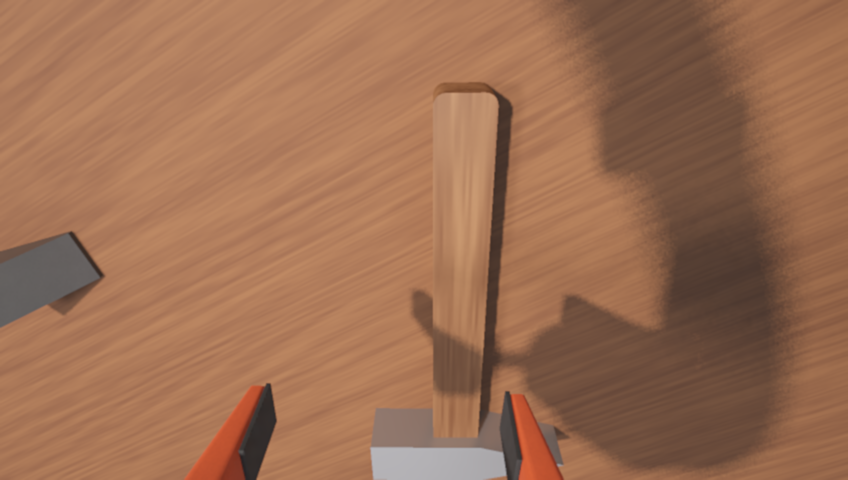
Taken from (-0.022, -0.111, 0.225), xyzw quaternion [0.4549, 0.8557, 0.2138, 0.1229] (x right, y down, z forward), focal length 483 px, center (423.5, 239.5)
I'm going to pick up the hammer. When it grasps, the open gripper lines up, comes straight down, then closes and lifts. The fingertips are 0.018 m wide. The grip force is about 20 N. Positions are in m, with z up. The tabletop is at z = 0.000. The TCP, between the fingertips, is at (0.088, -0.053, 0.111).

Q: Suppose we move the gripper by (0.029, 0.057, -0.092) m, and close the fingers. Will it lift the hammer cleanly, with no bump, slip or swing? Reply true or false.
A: false

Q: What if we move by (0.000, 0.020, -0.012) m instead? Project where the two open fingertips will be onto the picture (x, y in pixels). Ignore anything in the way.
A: (333, 399) and (541, 406)

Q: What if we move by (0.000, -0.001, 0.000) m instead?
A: (270, 400) and (498, 407)

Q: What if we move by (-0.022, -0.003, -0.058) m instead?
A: (332, 259) and (513, 265)

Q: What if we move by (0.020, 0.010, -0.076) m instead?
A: (320, 314) and (473, 319)

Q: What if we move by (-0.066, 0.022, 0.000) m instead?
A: (441, 297) and (703, 306)

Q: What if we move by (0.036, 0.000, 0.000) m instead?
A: (231, 460) and (440, 467)
